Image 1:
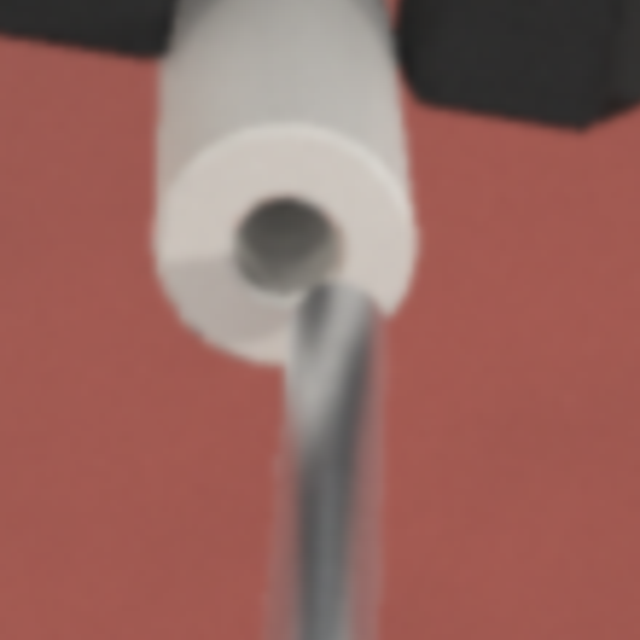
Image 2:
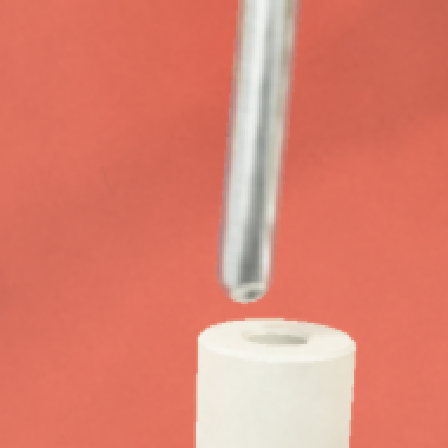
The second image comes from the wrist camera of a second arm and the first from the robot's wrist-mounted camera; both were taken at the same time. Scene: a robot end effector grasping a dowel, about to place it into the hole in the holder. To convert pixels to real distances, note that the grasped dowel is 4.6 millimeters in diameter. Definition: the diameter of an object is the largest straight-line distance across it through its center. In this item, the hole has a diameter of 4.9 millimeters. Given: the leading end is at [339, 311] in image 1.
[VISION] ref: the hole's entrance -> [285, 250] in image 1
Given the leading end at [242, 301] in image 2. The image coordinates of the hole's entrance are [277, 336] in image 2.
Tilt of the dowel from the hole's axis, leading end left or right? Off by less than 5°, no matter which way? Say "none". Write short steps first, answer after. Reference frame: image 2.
Leading end at [242, 301]
10 mm back along its center line: [254, 169]
If it were straight, that would be at [247, 168]
The difference has a component of 7.5 px right
At about 13.33 px/mm, that's 7.5 / 13.33 = 0.6 mm
Its tail end leans asin(0.6 / 10) = 3° that way, so its leading end points left
So: none
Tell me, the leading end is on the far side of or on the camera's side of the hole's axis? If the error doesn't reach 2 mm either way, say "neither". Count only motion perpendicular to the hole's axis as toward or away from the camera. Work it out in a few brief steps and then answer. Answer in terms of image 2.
Image 2: leading end at [242, 301], hole at [277, 336]
Image 1: leading end at [339, 311], hole at [285, 250]
Let g be the gap along the axis, d the offset away from image 2's camera, and s the offset to the right in image 2
s ≈ -2.8 mm
In image 2 it looks 2.6 mm out along the axis: 0.97 g + 0.24 d = 2.6
In image 1 it looks 2.9 mm out along the axis: 0.4 g + 0.89 d - 0.22 s = 2.9
Solving: g = 2.3 mm, d = 1.5 mm
So: neither
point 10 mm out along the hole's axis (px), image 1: [289, 342]
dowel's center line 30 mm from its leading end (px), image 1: [321, 617]
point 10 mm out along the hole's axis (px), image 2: [283, 204]
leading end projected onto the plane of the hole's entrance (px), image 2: [241, 330]
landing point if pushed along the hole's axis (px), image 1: [337, 291]
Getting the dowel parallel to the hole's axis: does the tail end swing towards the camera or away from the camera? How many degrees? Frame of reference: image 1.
away, 1°
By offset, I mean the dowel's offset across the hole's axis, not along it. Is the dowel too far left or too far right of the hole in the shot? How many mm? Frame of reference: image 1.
Right, 2.3 mm
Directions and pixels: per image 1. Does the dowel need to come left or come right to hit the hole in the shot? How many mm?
Left, 2.3 mm
